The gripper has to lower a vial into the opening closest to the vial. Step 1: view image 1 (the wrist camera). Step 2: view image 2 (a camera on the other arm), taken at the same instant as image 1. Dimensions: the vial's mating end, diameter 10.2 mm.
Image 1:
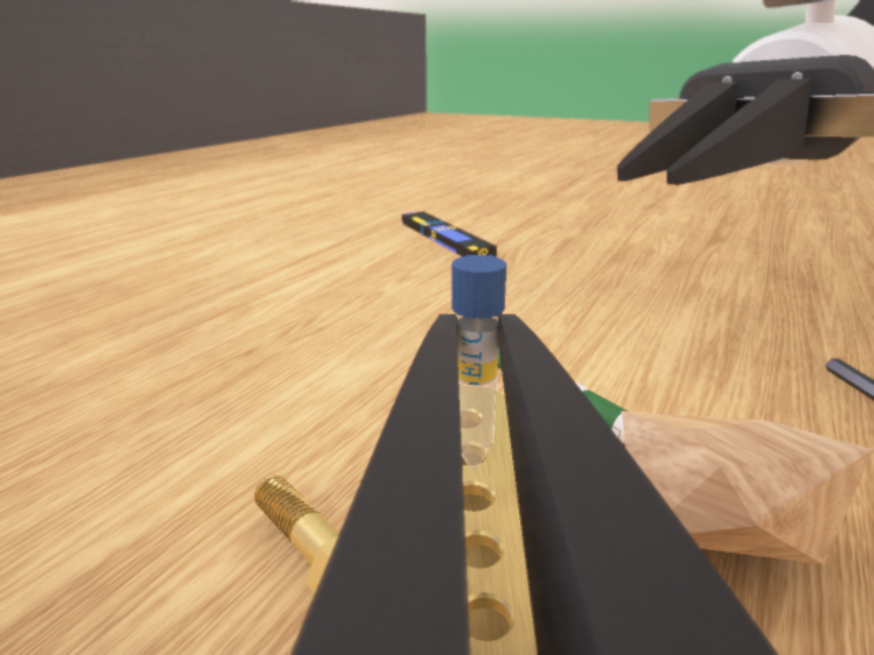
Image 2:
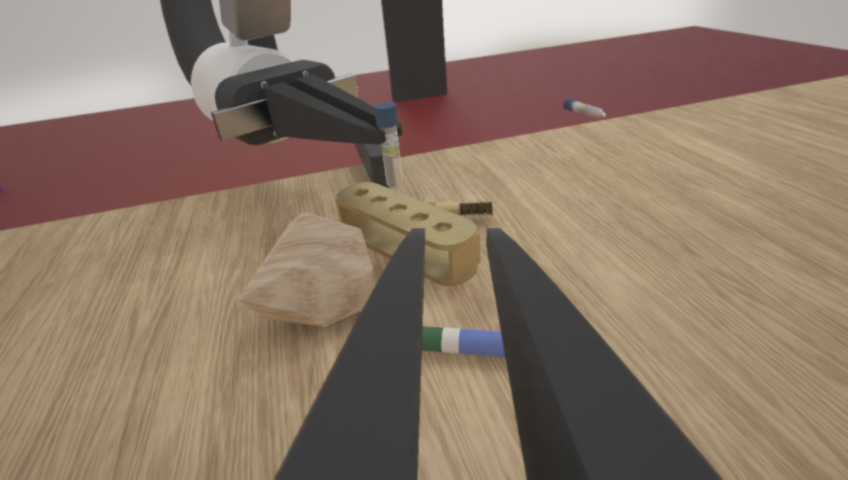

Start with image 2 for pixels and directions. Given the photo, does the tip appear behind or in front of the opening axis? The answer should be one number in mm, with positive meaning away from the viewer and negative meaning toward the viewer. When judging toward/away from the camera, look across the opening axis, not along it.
0.0
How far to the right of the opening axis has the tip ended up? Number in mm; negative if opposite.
0.0
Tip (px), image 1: [473, 467]
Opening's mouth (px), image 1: [472, 495]
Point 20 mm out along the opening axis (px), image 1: [474, 435]
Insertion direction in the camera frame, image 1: [0.01, 0.91, 0.41]
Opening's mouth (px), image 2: [398, 207]
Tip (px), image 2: [396, 194]
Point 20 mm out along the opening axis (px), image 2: [394, 179]
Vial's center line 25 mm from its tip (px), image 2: [391, 158]
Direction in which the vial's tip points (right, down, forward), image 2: [0.08, 0.84, 0.54]
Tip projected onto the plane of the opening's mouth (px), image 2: [398, 207]
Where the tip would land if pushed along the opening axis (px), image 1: [472, 495]
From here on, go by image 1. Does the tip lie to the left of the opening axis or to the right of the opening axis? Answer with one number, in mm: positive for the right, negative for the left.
0.0
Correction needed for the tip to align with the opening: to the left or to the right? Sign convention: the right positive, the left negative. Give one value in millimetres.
0.0
